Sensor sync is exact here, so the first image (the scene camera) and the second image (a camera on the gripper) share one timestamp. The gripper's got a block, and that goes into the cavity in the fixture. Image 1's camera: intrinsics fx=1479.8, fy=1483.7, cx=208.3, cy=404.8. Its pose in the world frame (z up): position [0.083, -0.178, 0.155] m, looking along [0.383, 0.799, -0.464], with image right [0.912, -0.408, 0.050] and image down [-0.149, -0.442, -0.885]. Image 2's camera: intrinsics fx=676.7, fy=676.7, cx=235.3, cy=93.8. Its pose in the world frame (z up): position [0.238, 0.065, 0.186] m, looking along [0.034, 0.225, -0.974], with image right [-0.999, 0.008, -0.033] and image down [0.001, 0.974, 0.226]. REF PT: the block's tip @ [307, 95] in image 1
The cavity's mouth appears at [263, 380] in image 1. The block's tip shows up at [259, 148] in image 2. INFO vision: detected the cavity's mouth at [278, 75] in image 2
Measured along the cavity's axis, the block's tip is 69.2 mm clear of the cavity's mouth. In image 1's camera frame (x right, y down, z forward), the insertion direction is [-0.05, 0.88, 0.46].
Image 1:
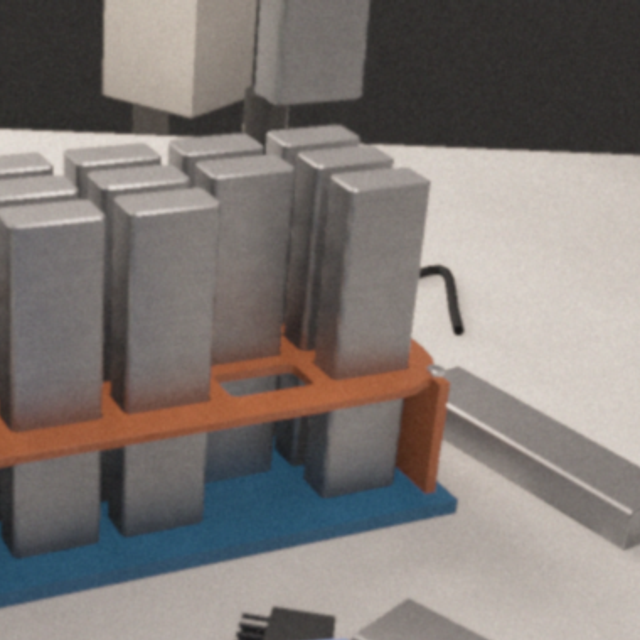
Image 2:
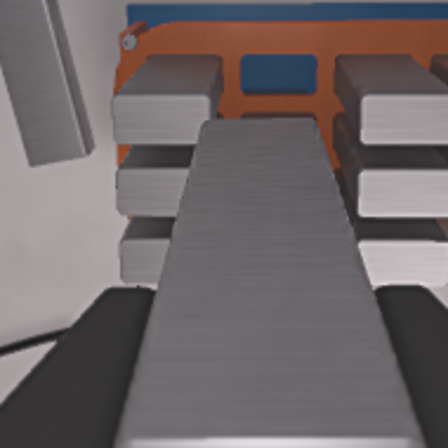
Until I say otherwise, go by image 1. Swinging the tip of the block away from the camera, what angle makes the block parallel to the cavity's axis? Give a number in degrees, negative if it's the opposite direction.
0
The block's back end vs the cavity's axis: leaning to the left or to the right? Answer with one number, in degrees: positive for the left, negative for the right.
1
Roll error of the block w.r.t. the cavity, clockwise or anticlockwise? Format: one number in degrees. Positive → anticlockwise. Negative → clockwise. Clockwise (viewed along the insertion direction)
1
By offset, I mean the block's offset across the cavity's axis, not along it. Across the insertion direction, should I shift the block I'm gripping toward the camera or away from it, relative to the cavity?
I should shift it toward the camera.
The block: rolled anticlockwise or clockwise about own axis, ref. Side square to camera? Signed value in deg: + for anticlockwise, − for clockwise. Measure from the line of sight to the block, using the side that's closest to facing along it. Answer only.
30
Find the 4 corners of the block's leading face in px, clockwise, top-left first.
[252, 91], [337, 84], [363, 98], [276, 106]
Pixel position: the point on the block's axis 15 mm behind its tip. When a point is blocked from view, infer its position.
[312, 26]
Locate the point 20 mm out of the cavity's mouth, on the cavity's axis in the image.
[269, 303]
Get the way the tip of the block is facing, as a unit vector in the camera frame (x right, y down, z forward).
[-0.04, 0.89, 0.46]
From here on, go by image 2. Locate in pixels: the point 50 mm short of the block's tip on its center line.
[263, 283]
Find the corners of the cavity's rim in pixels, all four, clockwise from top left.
[239, 54], [317, 54], [317, 96], [239, 96]
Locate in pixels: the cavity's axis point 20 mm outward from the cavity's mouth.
[280, 91]
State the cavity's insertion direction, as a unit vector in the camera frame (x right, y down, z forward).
[0.03, -0.23, 0.97]
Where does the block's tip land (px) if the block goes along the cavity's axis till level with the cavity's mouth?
[259, 74]
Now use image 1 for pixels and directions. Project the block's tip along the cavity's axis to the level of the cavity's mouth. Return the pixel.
[284, 377]
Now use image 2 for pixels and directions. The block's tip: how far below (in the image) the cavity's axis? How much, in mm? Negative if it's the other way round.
0
